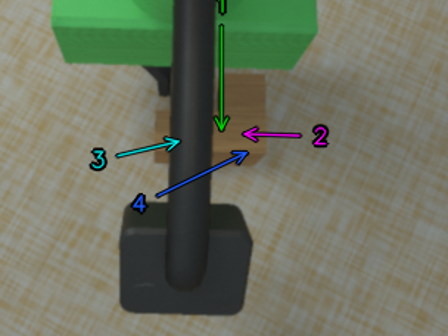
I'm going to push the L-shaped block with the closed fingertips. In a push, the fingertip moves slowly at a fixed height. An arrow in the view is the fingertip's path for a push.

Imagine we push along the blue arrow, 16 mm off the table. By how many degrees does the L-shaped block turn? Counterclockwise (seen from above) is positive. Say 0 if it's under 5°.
9

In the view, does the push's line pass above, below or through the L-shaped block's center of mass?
Below it

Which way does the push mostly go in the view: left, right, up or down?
right
